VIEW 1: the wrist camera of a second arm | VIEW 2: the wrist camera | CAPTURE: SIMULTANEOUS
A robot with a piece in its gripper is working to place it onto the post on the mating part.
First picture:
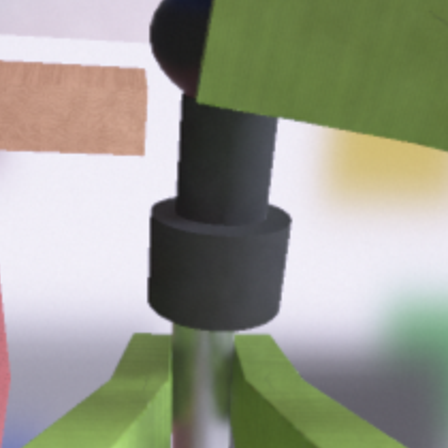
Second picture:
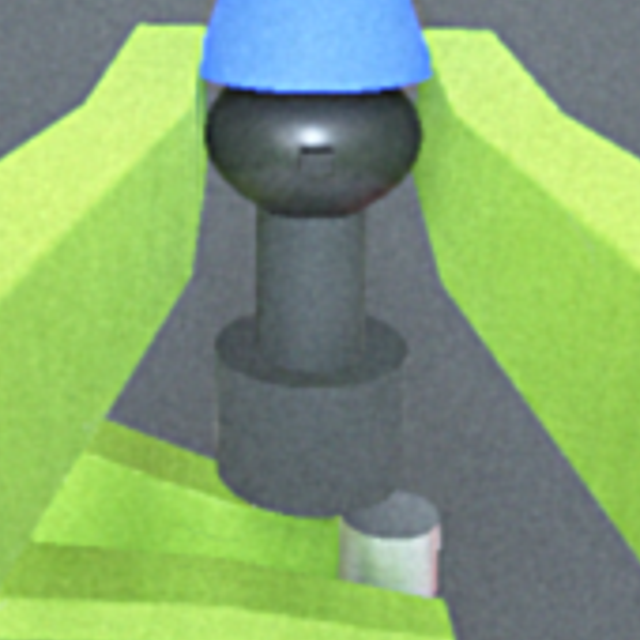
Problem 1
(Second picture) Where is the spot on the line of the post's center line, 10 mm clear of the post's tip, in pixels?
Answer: (391, 437)
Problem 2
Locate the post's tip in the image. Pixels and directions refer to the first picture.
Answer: (203, 314)
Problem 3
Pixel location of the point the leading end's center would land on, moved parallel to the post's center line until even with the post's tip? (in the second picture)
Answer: (308, 516)
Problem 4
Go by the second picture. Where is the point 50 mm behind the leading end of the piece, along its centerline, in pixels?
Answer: (312, 61)
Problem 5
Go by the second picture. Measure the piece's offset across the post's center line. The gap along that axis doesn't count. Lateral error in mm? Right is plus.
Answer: -9.8 mm
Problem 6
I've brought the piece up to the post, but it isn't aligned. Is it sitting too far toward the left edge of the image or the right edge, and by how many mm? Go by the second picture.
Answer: The left edge, 9.8 mm
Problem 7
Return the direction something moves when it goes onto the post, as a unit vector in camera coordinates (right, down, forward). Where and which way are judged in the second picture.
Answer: [-0.01, 0.99, 0.16]
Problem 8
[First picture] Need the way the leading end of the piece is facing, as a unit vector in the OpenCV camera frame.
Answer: [-0.05, 0.88, 0.46]
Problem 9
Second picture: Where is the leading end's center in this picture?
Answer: (309, 465)
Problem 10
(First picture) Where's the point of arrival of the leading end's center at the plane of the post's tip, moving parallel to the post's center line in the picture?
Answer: (211, 337)
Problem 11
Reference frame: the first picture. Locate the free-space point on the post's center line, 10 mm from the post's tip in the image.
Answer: (204, 264)
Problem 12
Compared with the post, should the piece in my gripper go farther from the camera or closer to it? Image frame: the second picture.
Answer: It should go farther from the camera.
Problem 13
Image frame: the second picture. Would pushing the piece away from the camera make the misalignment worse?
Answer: No
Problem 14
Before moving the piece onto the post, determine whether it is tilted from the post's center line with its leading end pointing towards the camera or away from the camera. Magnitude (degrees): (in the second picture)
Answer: Away, 3°
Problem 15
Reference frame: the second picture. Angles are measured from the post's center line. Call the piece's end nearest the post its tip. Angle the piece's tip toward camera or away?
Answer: toward
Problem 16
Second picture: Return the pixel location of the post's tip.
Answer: (388, 513)
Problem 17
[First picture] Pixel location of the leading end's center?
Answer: (213, 302)
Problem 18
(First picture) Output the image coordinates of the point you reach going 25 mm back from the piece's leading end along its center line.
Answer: (225, 155)
